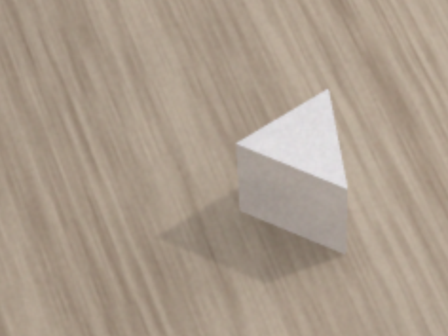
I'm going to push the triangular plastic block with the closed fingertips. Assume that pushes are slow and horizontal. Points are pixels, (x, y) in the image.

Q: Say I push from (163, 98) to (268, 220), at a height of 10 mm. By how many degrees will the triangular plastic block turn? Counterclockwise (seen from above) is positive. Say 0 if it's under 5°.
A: 68
